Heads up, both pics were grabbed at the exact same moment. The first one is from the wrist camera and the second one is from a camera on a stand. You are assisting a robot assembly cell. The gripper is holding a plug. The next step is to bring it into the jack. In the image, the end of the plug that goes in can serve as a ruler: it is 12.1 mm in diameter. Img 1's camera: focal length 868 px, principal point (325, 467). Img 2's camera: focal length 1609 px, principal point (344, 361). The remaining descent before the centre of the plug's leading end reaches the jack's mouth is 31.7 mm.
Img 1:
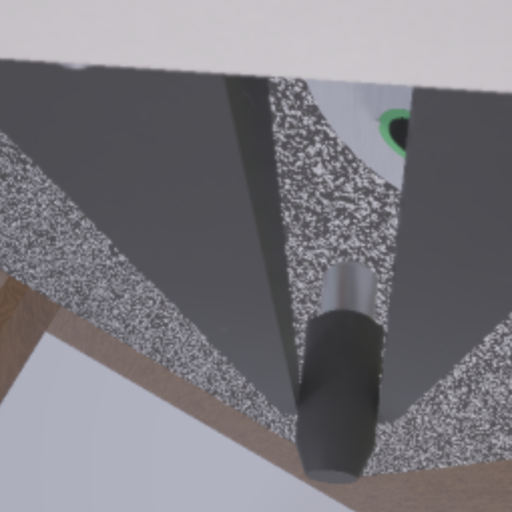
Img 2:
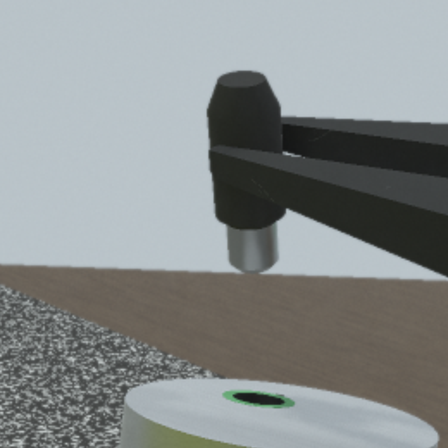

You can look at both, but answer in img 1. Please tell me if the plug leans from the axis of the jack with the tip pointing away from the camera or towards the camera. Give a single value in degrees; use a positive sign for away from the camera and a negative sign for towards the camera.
6.7

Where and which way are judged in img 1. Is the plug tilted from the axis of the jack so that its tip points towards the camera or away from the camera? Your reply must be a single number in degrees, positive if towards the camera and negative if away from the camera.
-6.7

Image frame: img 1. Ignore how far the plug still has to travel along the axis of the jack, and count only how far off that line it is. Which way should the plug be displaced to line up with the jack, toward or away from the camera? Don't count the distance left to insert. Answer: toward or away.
toward

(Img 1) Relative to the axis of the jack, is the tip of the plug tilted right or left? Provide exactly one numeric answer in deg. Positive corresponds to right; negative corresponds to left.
-20.8

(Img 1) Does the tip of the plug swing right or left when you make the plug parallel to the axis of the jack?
right

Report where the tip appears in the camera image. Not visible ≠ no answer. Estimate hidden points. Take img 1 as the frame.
(351, 270)

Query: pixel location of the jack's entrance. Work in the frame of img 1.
(414, 138)

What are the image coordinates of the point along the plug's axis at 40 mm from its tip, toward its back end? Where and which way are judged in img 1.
(334, 445)

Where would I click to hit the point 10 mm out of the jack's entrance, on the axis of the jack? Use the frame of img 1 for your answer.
(394, 175)

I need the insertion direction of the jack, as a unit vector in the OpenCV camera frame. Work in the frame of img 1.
[0.46, -0.87, 0.19]

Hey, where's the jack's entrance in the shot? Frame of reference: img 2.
(258, 399)

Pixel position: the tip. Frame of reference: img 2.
(254, 265)

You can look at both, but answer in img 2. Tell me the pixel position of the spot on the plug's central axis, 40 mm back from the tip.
(243, 107)

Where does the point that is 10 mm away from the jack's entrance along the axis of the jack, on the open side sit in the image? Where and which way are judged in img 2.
(264, 358)

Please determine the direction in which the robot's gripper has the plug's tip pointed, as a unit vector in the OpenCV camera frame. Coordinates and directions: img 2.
[0.03, 0.87, 0.50]

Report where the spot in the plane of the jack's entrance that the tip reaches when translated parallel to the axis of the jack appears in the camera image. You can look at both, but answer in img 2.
(237, 394)

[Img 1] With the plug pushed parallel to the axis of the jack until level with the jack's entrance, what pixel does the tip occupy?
(414, 154)

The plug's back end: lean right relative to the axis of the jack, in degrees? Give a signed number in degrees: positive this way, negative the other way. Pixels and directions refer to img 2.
-9.9

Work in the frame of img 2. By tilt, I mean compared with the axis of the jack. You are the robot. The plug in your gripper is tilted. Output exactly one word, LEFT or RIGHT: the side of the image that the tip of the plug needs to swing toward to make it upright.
LEFT
